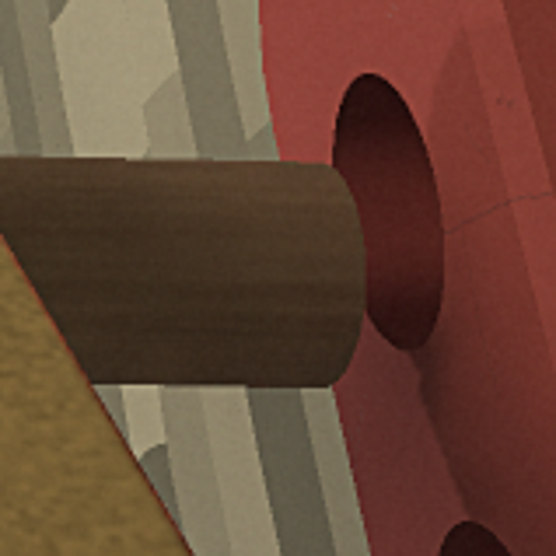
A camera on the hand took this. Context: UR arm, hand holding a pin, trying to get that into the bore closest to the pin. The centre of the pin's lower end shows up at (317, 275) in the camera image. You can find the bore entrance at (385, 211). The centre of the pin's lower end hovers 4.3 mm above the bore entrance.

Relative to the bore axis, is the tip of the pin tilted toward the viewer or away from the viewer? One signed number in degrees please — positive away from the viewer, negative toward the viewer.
3.9
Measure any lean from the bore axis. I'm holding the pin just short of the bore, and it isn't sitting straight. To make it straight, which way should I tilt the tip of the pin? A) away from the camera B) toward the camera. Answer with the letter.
B
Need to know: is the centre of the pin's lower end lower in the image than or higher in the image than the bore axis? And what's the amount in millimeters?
lower, 2.6 mm
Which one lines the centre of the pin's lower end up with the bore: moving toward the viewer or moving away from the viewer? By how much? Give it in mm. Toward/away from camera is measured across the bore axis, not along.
away, 2.0 mm
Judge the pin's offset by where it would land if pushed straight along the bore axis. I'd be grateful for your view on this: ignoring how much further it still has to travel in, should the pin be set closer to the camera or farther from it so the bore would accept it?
farther
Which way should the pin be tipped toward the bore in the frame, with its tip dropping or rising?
rising
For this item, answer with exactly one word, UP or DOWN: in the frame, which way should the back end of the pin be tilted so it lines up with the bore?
DOWN
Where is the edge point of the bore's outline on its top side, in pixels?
(363, 73)
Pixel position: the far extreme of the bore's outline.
(336, 219)
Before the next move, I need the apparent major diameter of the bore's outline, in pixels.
281 px
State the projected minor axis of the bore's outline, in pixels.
104 px
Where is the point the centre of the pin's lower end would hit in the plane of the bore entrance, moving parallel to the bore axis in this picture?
(409, 264)
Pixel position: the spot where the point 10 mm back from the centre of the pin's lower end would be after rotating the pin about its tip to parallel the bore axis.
(105, 299)
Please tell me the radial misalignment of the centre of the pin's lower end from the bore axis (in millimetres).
3.3 mm
